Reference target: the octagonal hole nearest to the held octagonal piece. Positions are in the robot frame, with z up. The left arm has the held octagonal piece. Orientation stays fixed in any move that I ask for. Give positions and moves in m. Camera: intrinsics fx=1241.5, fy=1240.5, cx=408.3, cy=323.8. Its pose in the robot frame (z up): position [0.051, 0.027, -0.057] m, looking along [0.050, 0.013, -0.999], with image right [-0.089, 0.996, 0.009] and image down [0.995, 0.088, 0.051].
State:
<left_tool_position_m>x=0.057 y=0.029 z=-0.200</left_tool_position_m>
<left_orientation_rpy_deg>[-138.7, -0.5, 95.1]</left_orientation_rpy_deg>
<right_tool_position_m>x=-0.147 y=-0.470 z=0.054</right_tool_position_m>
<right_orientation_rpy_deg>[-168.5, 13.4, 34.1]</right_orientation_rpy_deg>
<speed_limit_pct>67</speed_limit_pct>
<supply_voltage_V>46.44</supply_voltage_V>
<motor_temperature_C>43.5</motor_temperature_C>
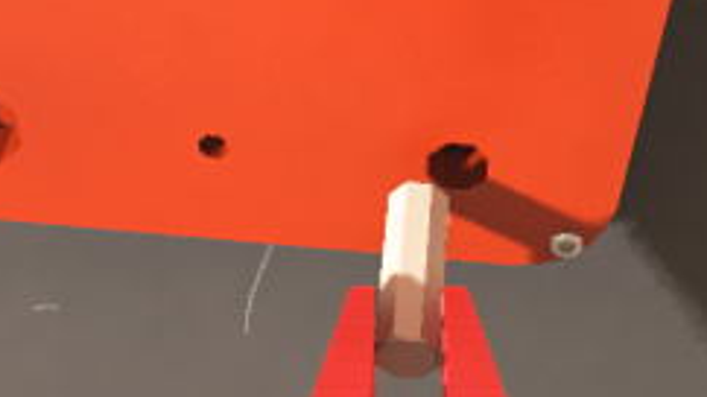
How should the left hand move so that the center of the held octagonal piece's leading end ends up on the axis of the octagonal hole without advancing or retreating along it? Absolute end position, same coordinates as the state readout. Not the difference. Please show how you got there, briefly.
Now at x=0.057 y=0.029 z=-0.200
Move by x=-0.001 y=0.005 z=0.001
x: 0.057 - 0.001 = 0.056
y: 0.029 + 0.005 = 0.034
z: -0.200 + 0.001 = -0.199
So: x=0.056 y=0.034 z=-0.199

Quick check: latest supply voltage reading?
46.44 V
